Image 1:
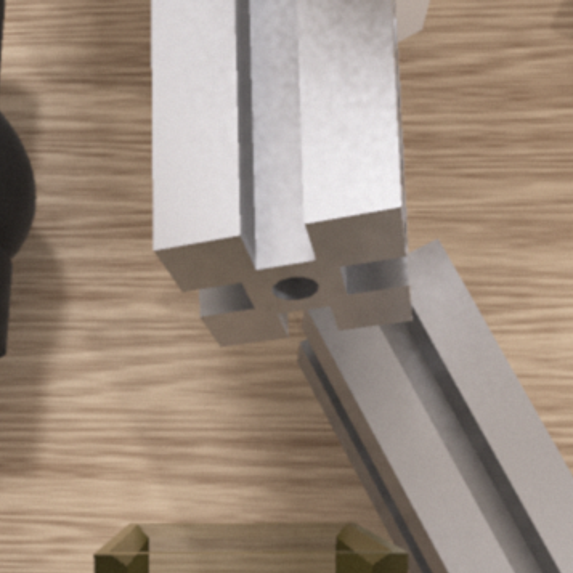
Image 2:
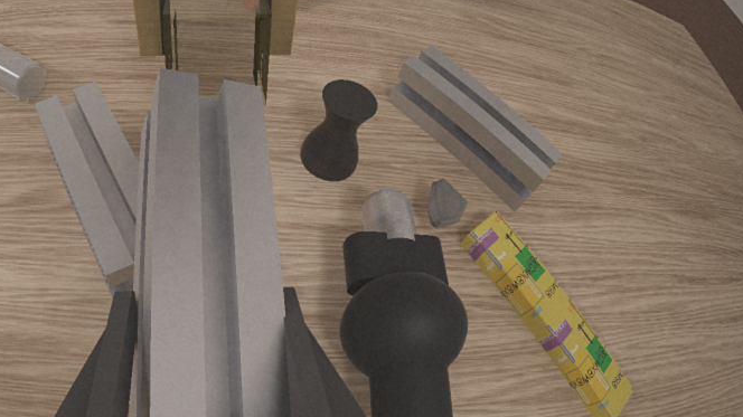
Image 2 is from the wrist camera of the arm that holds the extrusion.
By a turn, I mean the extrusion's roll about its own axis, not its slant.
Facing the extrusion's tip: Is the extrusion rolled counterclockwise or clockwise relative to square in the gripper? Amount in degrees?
counterclockwise, 16°
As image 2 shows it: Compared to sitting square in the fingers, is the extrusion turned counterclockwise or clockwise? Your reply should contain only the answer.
clockwise
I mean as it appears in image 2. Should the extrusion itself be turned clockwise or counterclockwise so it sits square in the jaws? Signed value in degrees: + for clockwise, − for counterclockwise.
-16
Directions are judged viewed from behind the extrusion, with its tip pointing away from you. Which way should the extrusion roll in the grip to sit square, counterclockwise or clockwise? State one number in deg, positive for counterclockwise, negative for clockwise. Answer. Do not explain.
+16
